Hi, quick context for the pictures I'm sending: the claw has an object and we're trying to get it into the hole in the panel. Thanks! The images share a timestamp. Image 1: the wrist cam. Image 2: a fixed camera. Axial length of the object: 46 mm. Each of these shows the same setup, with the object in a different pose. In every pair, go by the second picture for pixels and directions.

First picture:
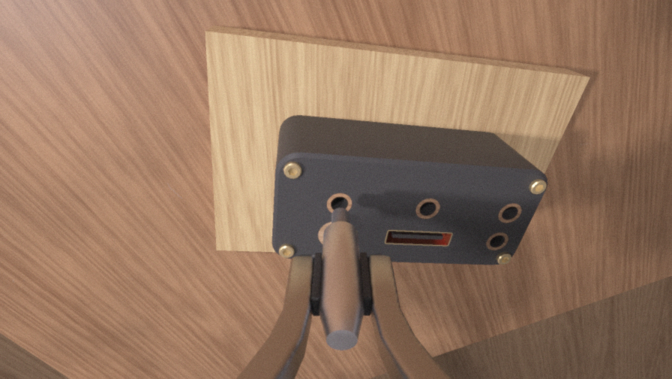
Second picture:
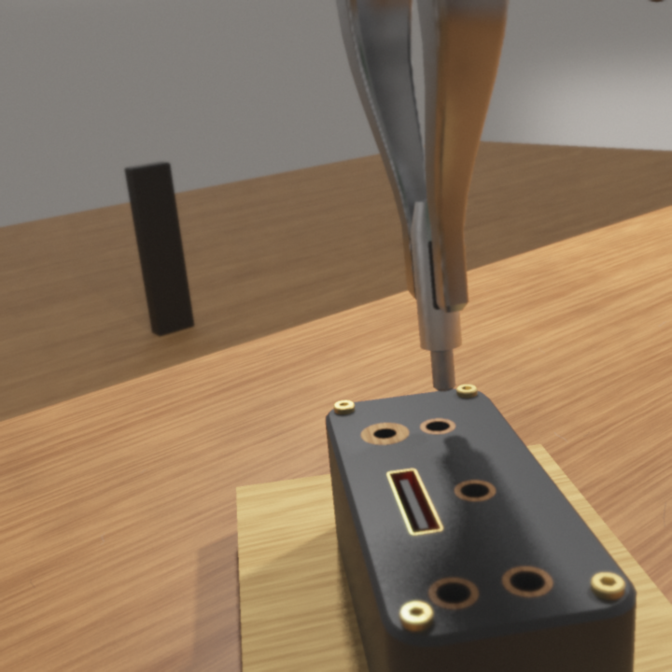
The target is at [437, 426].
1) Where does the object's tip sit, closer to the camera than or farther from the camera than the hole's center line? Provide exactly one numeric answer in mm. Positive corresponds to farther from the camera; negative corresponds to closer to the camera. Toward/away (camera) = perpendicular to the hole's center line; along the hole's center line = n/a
1
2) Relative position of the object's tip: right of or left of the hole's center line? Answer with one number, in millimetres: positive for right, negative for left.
2
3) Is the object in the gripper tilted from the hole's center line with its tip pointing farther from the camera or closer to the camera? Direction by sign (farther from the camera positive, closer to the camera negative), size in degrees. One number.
-5.6
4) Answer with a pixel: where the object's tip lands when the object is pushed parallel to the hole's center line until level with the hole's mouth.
[446, 423]
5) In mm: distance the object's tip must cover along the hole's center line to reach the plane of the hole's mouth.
9 mm

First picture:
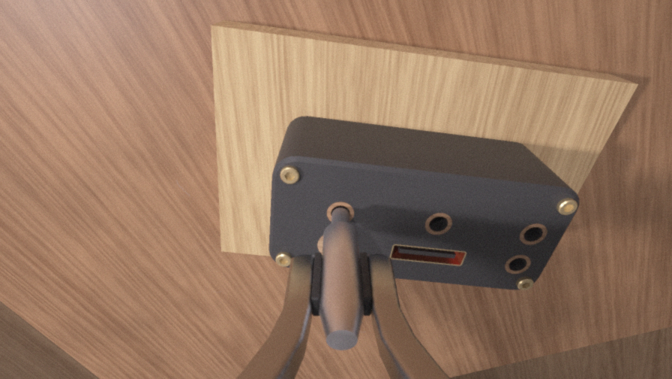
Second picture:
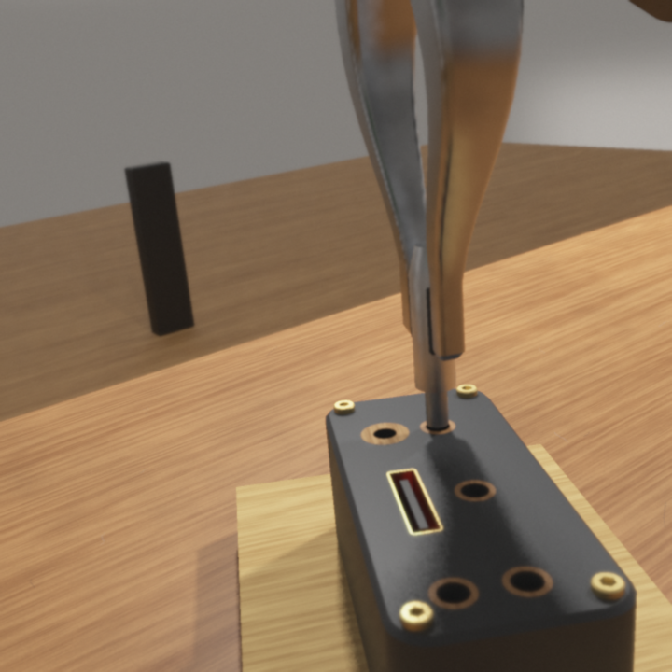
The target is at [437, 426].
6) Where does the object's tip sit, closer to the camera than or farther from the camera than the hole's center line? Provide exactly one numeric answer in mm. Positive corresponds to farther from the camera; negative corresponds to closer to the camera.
0
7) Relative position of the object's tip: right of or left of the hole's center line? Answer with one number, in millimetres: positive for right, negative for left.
0
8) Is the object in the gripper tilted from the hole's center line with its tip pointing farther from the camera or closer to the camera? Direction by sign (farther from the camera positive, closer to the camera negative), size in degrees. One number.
0.0
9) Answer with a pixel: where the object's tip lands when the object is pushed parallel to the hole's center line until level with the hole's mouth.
[437, 426]
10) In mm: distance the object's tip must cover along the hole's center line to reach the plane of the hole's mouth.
0 mm

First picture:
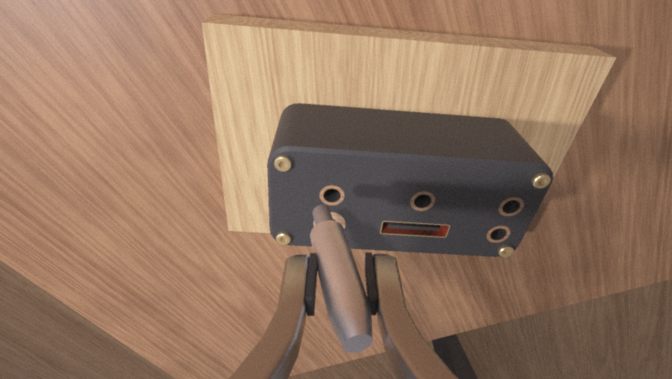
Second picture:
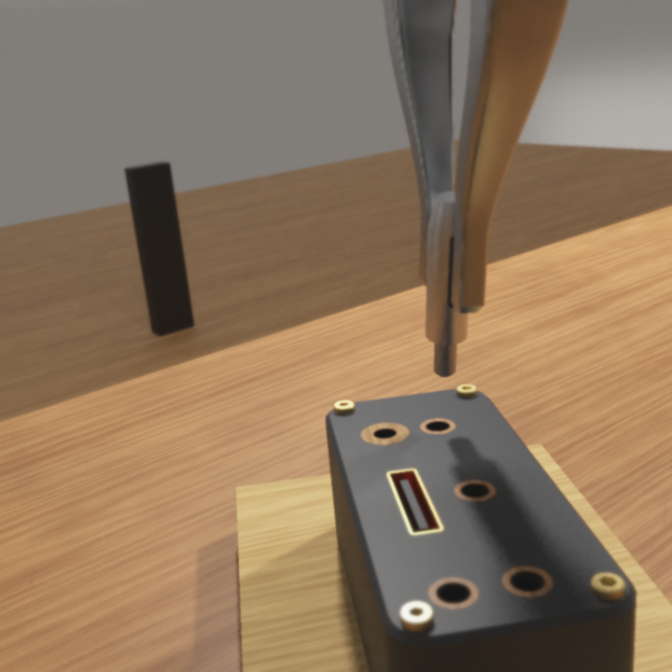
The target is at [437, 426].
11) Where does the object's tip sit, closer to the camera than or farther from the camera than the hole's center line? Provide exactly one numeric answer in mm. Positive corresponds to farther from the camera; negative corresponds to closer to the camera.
4
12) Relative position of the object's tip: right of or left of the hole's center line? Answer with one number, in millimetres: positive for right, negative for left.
2
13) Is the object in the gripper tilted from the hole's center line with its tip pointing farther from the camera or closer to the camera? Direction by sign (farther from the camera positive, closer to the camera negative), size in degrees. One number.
11.0
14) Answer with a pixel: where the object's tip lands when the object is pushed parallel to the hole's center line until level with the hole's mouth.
[446, 418]
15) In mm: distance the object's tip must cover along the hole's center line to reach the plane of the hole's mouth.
12 mm

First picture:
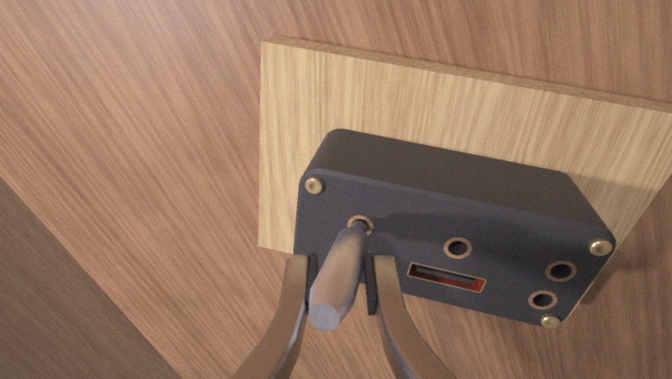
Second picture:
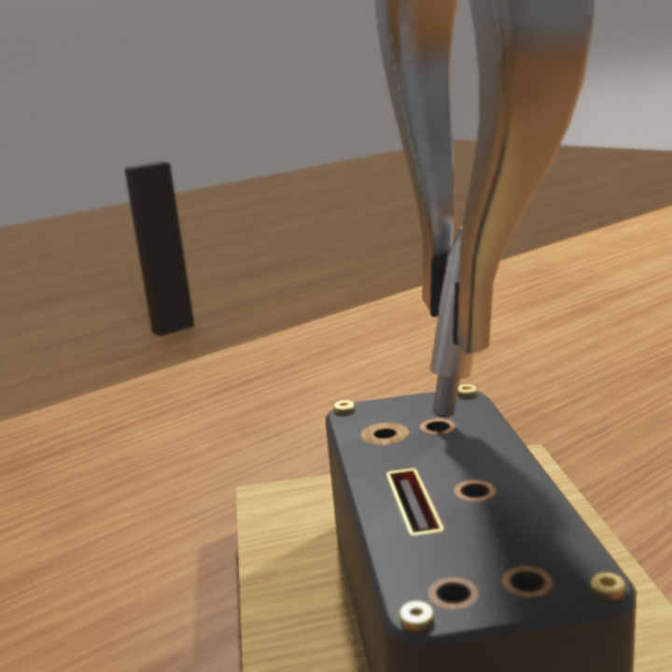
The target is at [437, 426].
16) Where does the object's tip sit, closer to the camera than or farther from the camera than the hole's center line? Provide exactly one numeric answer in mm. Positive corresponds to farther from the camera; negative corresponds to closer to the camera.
1
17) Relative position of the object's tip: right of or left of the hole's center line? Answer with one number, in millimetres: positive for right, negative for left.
1
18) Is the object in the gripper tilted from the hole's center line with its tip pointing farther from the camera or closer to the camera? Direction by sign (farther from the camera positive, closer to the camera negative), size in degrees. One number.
-5.8
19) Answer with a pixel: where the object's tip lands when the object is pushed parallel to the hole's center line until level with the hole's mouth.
[443, 425]
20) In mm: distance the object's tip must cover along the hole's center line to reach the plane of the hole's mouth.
3 mm
